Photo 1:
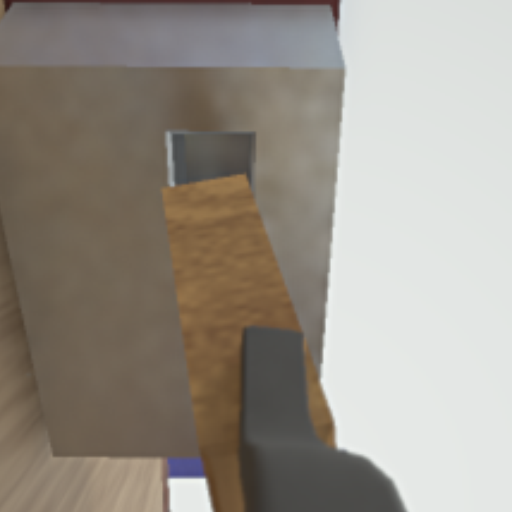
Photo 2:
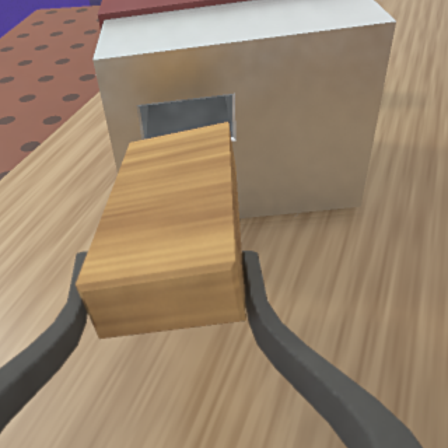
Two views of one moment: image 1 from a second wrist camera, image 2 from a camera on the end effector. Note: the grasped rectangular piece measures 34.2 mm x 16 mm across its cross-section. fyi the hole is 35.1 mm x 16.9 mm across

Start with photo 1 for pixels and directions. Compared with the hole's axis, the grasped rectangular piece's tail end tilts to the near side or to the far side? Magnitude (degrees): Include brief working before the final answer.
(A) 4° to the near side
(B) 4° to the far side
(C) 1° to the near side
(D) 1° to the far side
If it were straight, the grasped rectangular piece would be seen about 29° from end-on
It's seen about 25° from end-on
Its tail end leans 29 - 25 = 4° to the near side, so its leading end points to the far side
Answer: A

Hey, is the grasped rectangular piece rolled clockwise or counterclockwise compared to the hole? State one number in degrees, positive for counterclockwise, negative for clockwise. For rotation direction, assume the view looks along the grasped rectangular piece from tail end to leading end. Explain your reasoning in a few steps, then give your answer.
Across its leading end, its midline runs from (183, 268) to (249, 257)
Matched to the hole, that would run from (182, 265) to (249, 261)
So it's rolled about 7° counterclockwise
Answer: 7

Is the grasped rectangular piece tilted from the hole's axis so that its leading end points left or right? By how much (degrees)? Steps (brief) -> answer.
Leading end at (216, 263)
30 mm back along its center line: (233, 336)
If it were straight, that would be at (211, 347)
The difference has a component of 21.0 px right
At about 5.66 px/mm, that's 21.0 / 5.66 = 3.7 mm
Its tail end leans asin(3.7 / 30) = 7° that way, so its leading end points left
Answer: 7° left

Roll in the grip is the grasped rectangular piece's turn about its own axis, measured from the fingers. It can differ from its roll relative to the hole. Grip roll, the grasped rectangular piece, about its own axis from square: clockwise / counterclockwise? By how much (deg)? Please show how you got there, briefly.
Across its leading end, its midline runs from (183, 268) to (249, 257)
Square in the fingers, that would run from (182, 261) to (249, 264)
So it's rolled about 13° counterclockwise
Answer: 13° counterclockwise

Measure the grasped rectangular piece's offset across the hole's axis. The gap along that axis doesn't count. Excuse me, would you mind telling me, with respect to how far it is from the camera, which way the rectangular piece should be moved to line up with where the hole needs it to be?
Farther from the camera

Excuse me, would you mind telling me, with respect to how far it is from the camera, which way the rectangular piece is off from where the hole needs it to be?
Too near the camera
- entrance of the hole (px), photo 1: (213, 215)
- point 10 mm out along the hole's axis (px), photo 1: (211, 236)
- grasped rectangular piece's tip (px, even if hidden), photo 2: (183, 153)
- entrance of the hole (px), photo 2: (187, 123)
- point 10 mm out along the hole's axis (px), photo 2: (188, 135)
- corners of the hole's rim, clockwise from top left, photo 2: (139, 107), (232, 96), (233, 138), (145, 148)
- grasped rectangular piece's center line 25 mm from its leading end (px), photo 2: (178, 185)
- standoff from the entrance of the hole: 25.5 mm
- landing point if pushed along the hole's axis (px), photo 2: (181, 120)
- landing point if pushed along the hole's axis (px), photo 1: (219, 206)
